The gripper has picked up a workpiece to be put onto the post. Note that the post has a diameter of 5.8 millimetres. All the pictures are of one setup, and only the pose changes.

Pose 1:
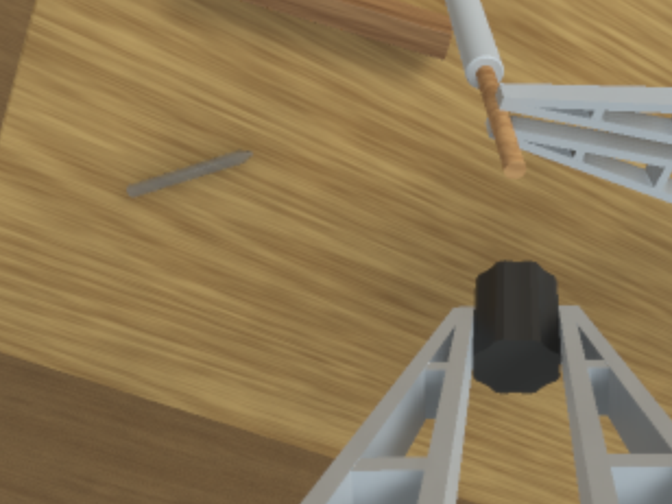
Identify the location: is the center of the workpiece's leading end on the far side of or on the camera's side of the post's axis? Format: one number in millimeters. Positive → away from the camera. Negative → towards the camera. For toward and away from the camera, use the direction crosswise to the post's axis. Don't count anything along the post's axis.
-4.8
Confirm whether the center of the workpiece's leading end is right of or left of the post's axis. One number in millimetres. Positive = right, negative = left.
-7.3

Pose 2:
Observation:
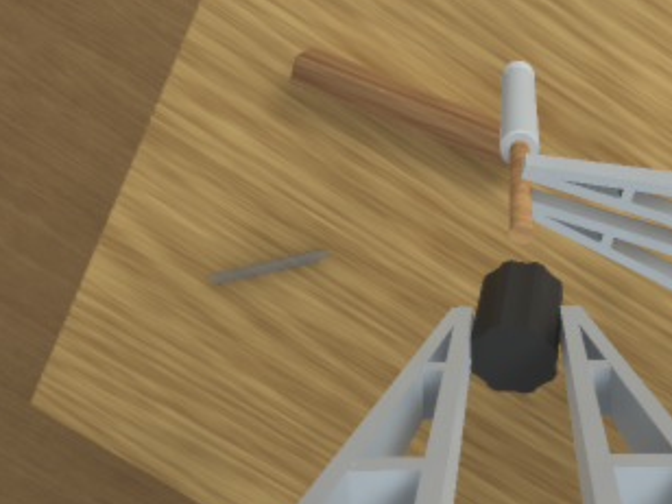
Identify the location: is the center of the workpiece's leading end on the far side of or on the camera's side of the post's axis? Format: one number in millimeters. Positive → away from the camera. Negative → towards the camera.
0.1
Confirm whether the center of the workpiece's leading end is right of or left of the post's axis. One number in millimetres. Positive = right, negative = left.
0.0

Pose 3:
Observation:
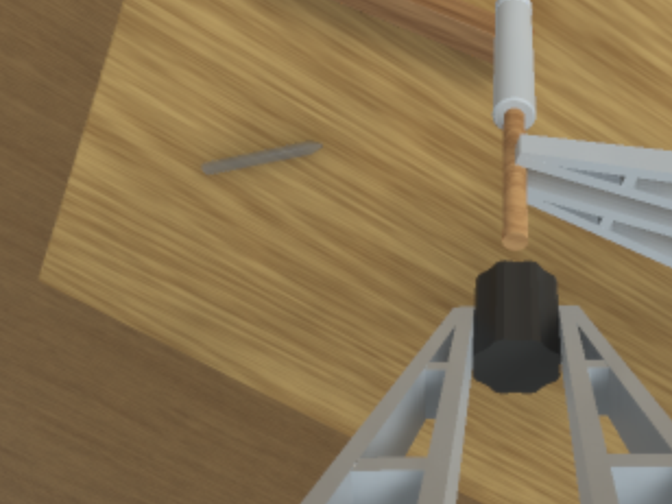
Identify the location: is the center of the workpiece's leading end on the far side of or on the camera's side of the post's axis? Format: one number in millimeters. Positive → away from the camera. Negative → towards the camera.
0.0
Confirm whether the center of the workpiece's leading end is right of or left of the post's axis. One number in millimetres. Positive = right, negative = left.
0.1

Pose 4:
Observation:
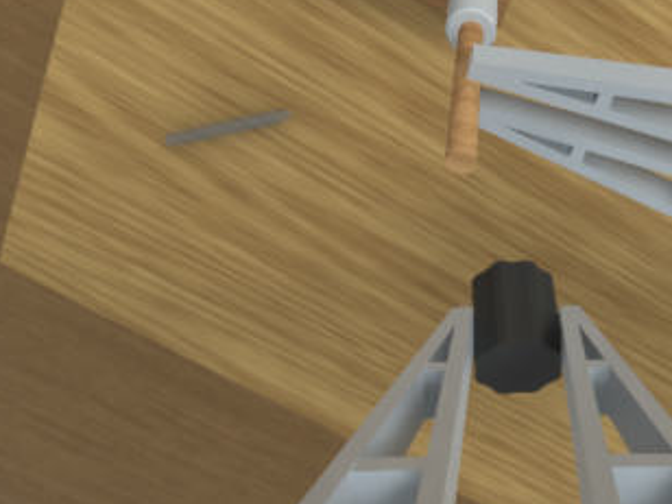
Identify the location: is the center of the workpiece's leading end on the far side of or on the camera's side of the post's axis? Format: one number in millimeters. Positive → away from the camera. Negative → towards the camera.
32.2
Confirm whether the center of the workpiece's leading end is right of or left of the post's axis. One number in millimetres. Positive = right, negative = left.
10.7

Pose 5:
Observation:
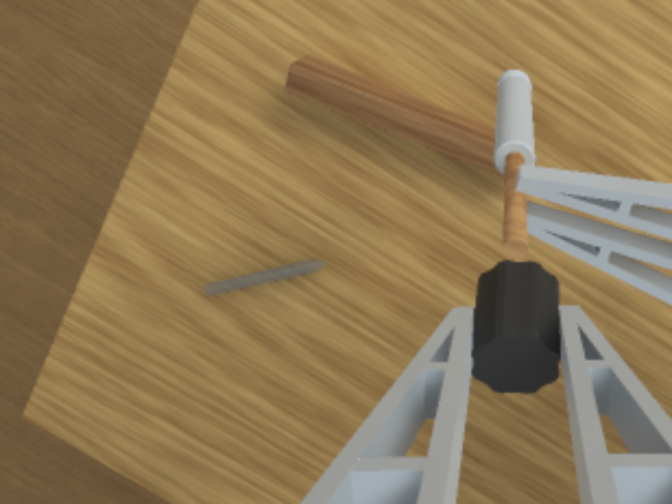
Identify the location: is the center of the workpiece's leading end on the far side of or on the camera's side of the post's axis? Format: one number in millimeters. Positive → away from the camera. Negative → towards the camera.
-1.1
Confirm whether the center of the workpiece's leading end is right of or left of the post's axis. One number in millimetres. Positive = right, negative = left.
0.5

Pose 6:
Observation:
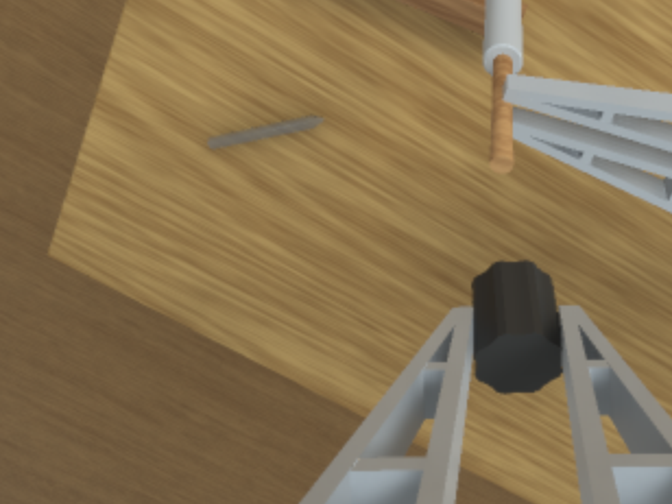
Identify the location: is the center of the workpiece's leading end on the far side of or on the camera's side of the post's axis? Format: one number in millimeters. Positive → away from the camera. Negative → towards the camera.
2.9
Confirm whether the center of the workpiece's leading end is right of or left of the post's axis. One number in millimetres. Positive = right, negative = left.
2.5

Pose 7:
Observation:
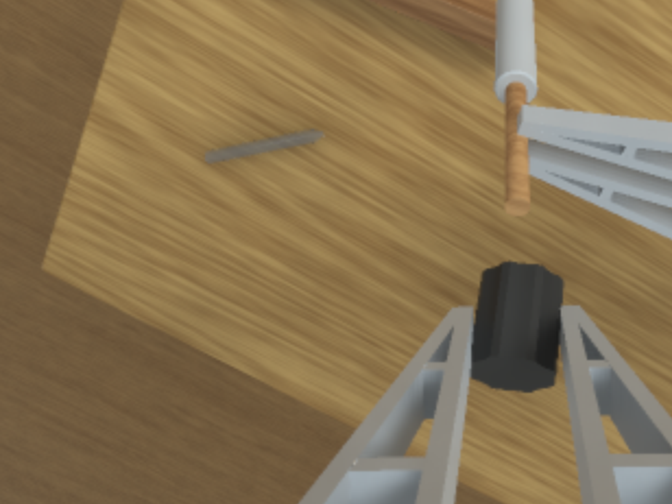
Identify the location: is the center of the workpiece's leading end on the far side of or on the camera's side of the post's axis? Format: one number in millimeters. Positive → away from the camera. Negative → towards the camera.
1.7
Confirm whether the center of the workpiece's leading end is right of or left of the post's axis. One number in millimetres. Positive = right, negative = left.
0.9

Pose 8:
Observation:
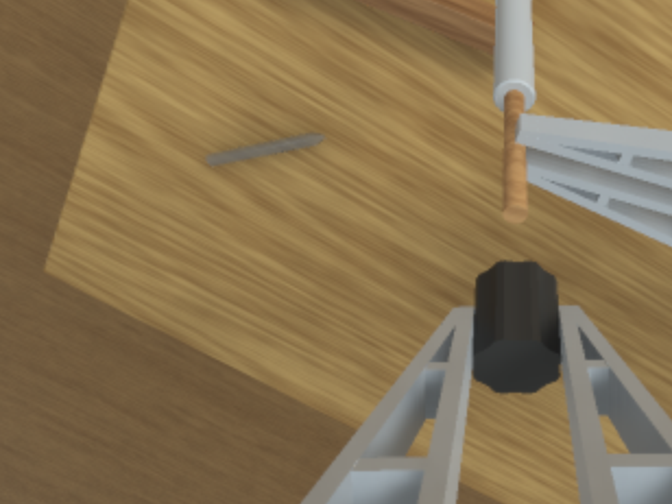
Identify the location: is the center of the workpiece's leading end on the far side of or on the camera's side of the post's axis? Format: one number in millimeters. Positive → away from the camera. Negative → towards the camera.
0.0
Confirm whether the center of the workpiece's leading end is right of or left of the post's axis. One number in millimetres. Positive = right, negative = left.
0.0
